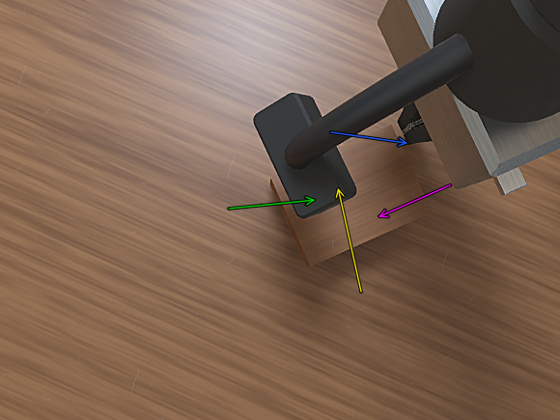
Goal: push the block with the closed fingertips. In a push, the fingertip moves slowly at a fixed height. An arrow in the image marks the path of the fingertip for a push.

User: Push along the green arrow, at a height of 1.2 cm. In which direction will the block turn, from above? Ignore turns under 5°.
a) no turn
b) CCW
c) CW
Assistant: a
